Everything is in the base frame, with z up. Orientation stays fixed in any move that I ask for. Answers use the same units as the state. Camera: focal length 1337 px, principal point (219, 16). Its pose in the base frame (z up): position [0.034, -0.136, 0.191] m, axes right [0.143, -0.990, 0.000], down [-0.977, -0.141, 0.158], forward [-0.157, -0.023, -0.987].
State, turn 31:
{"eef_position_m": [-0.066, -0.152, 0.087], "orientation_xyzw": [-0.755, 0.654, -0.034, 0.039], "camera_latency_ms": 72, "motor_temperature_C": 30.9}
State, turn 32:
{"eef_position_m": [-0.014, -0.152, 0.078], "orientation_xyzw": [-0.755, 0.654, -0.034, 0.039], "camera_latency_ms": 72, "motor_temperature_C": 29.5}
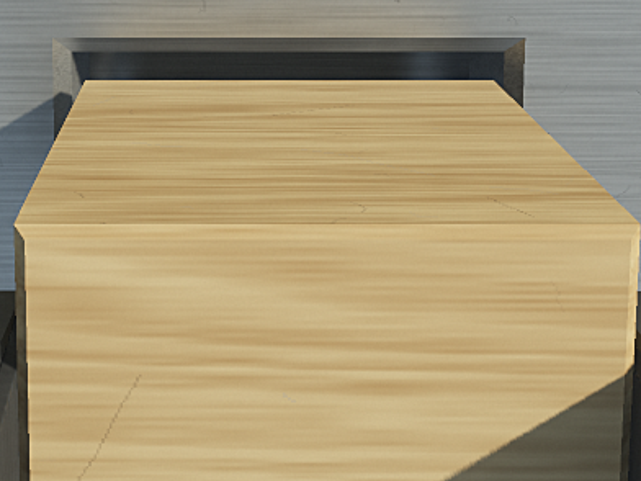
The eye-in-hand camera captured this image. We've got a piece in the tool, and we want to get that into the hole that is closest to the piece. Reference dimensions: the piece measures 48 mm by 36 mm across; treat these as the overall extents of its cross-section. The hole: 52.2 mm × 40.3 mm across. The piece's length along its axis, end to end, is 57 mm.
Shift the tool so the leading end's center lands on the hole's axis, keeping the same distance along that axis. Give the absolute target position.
[-0.013, -0.152, 0.078]
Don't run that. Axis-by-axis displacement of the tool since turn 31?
[0.052, 0.000, -0.009]
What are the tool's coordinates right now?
[-0.014, -0.152, 0.078]
